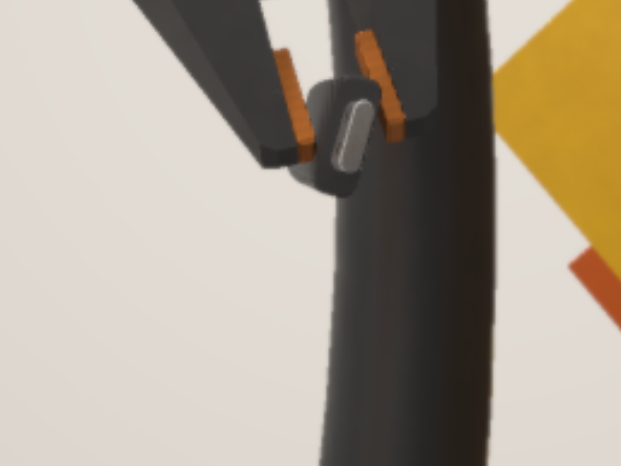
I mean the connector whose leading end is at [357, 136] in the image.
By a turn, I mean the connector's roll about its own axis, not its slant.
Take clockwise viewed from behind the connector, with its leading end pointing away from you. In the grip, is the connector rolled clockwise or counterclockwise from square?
Counterclockwise

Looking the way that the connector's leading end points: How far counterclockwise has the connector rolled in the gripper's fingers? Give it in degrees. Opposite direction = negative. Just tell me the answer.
+28

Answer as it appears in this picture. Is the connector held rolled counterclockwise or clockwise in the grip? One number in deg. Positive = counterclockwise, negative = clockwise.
-28

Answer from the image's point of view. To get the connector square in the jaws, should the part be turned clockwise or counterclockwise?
Counterclockwise
